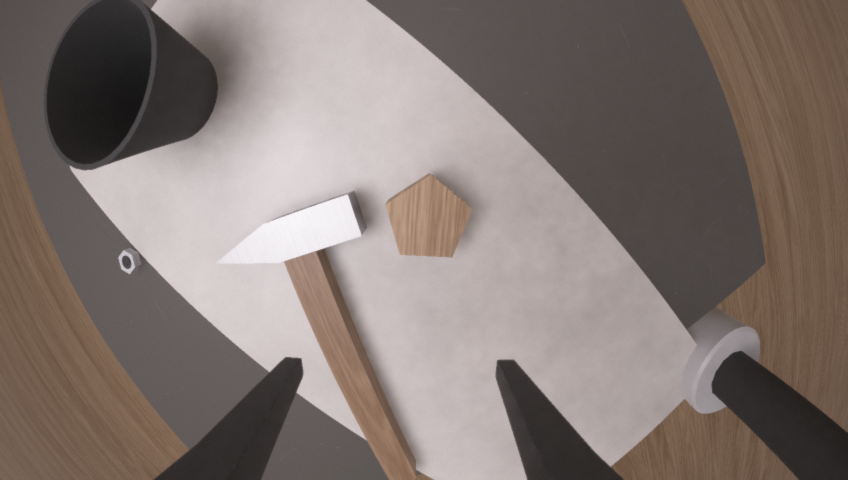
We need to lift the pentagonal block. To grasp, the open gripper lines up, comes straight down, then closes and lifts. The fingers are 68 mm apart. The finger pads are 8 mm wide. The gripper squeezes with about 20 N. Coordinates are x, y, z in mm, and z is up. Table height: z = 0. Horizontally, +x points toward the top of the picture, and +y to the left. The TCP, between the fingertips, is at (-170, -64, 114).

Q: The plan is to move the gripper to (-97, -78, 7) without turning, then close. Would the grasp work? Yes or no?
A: No

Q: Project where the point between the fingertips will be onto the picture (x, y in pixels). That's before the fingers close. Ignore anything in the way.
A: (428, 152)

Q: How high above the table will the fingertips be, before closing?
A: 7 mm

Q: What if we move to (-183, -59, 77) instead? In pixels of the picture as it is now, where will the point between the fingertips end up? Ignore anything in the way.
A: (389, 352)
